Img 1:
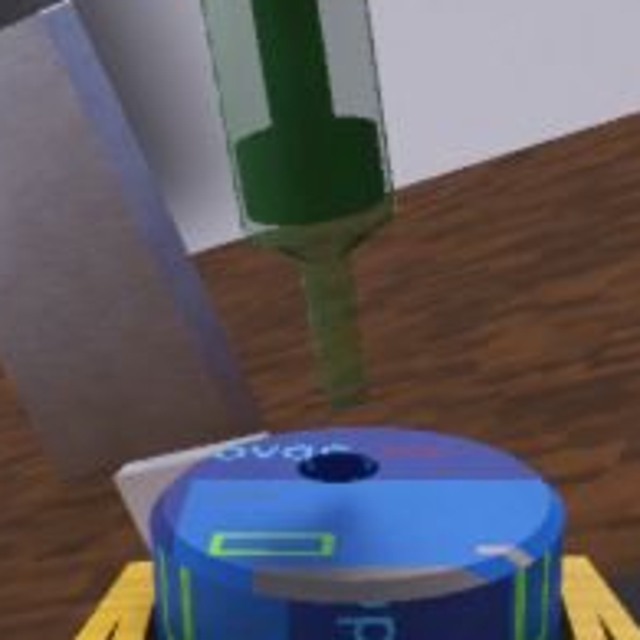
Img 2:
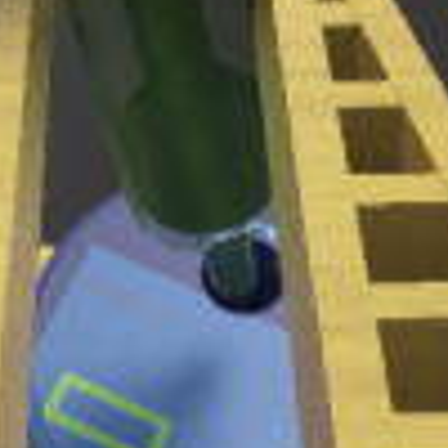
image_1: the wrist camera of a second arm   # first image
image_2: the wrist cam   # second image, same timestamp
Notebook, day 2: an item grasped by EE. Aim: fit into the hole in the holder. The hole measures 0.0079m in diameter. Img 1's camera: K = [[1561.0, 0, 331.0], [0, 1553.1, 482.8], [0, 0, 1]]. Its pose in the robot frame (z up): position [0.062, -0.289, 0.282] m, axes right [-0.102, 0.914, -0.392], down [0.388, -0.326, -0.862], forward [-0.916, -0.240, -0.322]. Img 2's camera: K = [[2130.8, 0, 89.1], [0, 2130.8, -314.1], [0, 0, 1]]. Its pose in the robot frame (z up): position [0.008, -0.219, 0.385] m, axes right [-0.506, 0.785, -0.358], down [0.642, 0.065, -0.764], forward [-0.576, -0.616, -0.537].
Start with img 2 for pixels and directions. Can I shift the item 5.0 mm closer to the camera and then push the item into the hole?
No. That move goes the wrong way. Tilt the item's rear end 8° right, pivoting on its tip. Shift the item 5.0 mm farther from the camera. Then slide it straight in.
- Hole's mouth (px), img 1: (338,467)
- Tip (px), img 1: (347,399)
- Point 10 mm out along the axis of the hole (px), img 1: (336,369)
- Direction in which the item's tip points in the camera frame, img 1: [0.15, 0.89, 0.43]
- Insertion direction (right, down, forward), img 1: [0.02, 0.92, 0.39]
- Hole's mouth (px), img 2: (243,275)
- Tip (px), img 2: (234,278)
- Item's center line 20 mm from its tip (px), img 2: (203,157)
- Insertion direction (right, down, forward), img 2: [0.04, 0.68, 0.73]
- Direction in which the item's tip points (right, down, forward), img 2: [0.17, 0.68, 0.71]
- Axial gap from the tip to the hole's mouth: 8.7 mm
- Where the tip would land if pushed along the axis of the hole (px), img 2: (233,325)
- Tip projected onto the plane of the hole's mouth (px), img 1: (348,487)

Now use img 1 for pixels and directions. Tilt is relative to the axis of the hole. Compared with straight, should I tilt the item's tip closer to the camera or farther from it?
Closer to the camera.
